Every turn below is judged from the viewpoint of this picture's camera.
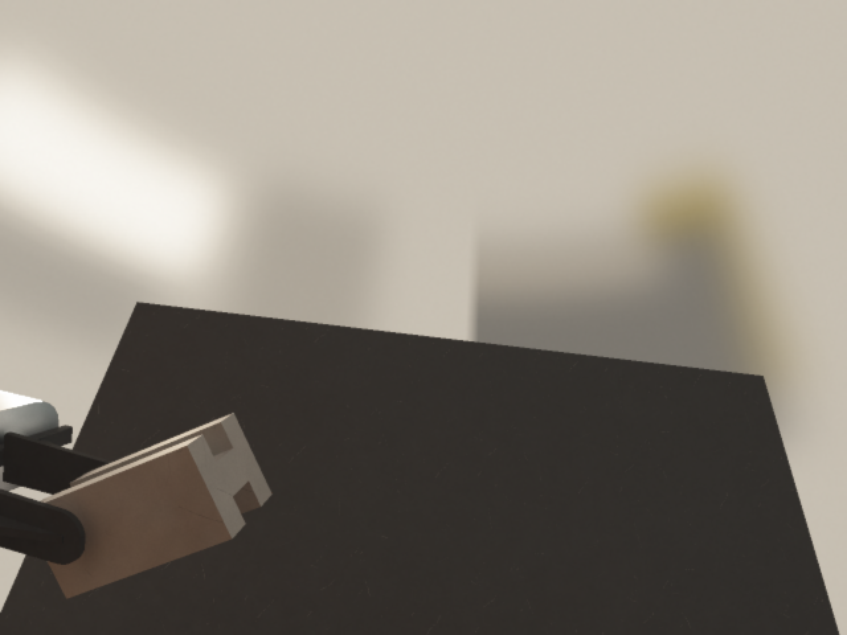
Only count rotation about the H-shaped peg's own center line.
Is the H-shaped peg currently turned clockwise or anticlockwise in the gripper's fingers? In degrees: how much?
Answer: 7° anticlockwise
